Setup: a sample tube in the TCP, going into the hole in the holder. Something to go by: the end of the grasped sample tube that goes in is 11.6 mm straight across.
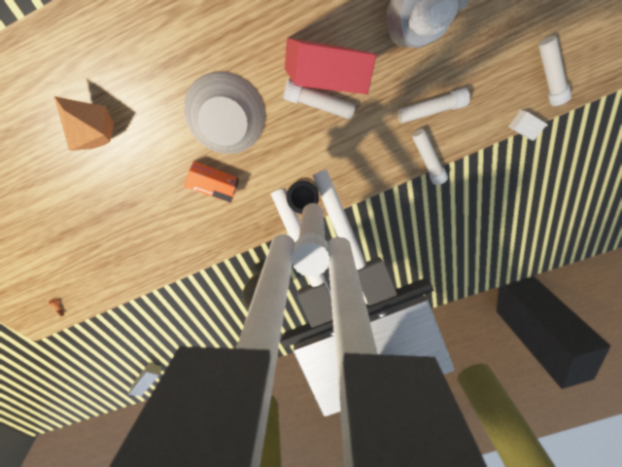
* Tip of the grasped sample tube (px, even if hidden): (312, 212)
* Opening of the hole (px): (302, 197)
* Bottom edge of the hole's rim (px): (302, 209)
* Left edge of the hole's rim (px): (290, 197)
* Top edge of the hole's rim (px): (302, 185)
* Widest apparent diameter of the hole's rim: 24 px
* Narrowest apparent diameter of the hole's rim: 23 px
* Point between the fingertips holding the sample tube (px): (311, 244)
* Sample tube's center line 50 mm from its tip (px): (311, 252)
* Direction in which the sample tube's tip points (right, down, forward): [0.02, -0.38, 0.92]
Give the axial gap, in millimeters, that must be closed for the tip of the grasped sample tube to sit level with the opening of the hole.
Can't tell exactly from nearly end-on: roughly 8 to 27 mm. A side view would help.
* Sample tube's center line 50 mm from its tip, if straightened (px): (312, 232)
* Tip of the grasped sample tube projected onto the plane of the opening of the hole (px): (313, 209)
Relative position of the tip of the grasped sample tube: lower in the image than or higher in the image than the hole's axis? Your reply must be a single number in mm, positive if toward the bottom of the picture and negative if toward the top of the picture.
7.3
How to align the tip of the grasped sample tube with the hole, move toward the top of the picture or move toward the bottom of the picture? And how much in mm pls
Up, 7.3 mm
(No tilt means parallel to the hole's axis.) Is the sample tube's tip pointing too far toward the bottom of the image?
No
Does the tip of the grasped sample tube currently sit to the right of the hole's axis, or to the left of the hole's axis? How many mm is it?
Right, 6.1 mm
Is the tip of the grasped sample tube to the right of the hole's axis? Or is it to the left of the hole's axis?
Right
